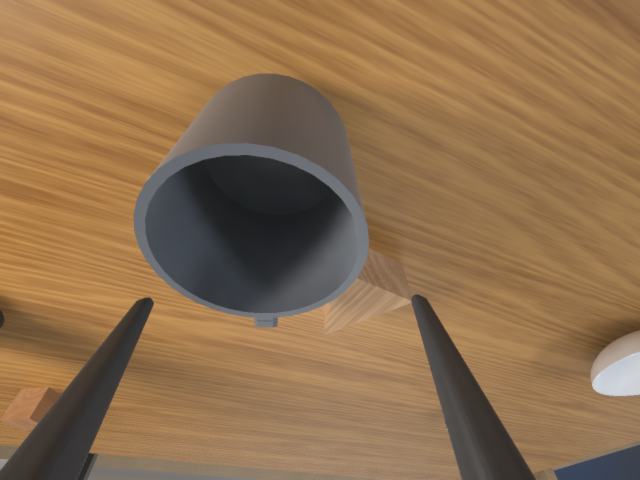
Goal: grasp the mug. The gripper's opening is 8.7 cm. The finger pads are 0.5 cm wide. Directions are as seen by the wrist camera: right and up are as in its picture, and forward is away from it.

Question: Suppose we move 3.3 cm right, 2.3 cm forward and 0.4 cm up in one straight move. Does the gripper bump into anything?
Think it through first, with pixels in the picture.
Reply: Path of the gripper's tip: (283, 299) to (370, 278)
Height above the table: 9.1 cm to 7.2 cm
Nothing is in the way.
Answer: No
